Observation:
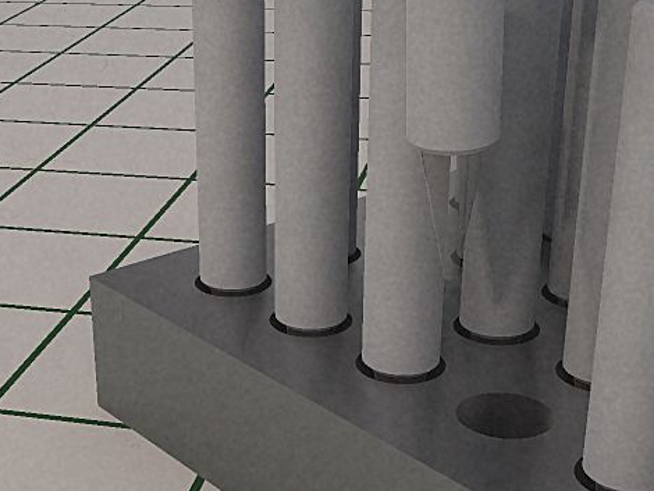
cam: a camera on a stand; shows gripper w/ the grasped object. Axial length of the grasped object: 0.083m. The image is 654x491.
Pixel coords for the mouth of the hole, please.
(505, 415)
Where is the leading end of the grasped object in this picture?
(450, 277)
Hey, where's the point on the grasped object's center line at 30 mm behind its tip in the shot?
(453, 67)
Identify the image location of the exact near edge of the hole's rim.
(504, 438)
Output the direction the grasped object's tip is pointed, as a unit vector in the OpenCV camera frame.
[0.08, 0.89, 0.46]
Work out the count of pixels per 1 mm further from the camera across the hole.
3.2
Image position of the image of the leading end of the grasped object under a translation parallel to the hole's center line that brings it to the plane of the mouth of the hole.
(442, 414)
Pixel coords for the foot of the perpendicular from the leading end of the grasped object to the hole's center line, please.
(516, 277)
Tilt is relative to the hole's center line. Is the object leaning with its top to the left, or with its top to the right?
Top to the left
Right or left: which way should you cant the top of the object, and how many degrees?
Right, 2 degrees
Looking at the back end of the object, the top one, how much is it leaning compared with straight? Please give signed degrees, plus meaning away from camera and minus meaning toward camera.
-3°
